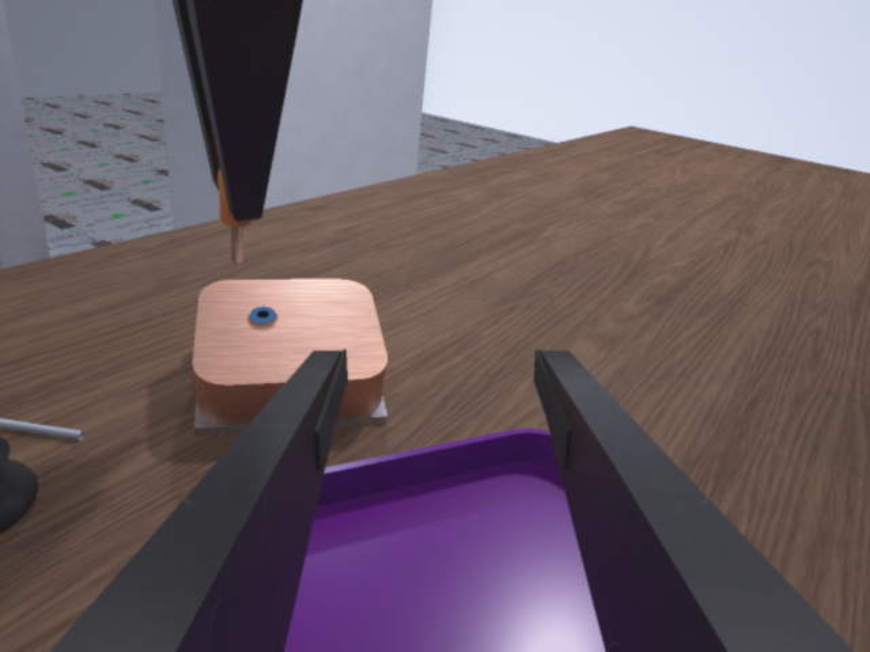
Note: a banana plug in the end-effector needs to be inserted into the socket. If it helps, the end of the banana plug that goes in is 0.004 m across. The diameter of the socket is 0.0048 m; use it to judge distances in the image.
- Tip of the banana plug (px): (237, 260)
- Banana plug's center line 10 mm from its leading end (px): (236, 237)
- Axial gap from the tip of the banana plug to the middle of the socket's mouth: 24.8 mm
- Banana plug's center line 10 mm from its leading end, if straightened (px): (236, 236)
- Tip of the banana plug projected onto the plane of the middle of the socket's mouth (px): (239, 315)

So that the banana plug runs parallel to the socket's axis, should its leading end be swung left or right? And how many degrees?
1° right
